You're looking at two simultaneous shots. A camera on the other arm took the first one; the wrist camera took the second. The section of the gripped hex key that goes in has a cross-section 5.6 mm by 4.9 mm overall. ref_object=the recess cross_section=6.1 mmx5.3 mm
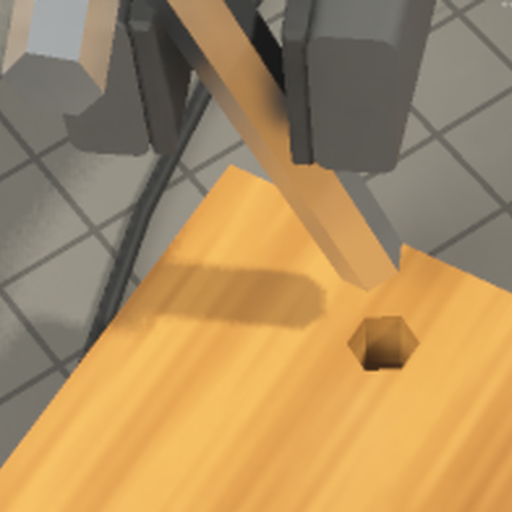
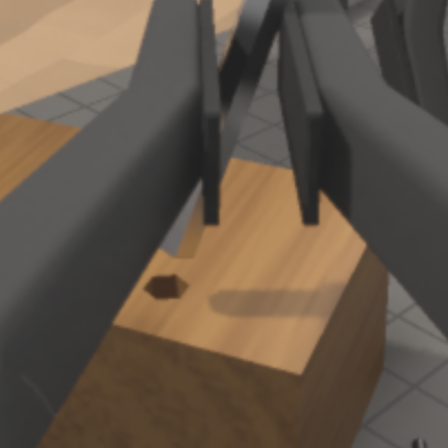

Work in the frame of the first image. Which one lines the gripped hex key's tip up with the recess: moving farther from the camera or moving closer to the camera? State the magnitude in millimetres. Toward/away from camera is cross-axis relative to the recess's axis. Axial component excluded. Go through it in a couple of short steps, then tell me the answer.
The first image: bottom at (373, 262), recess at (383, 343)
The second image: bottom at (174, 249), recess at (166, 287)
Let g be the gap along the axis, d the offset away from the first image's camera, and s the offset to the right in the first image
s ≈ -0.8 mm
In the first image it looks 6.3 mm out along the axis: 0.57 g + 0.82 d = 6.3
In the second image it looks 4.5 mm out along the axis: 0.83 g - 0.56 d - 0.06 s = 4.5
Solving: g = 7.2 mm, d = 2.7 mm
So: 2.7 mm closer

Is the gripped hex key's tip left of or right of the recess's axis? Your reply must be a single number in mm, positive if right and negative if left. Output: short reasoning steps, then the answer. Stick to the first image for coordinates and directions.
Bottom at (373, 262), recess at (383, 343)
Gap along the axis ≈ 7.2 mm
Pushed straight in, it lands at (373, 316)
Its miss has a component of 9.3 px left
Scale that way ≈ 11.93 px/mm
Offset = 9.3 / 11.93 = 0.8 mm
So: -0.8

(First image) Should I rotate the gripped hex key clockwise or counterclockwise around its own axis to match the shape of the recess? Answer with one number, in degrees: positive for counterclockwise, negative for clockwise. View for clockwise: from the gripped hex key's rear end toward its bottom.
-23

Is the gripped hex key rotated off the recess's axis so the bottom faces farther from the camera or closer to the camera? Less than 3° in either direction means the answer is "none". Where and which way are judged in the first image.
Farther
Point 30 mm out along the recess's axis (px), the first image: (383, 83)
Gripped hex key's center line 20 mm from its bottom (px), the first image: (274, 113)
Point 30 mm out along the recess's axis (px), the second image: (163, 72)
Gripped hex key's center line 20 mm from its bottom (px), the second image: (227, 103)
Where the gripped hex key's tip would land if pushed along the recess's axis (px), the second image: (174, 298)
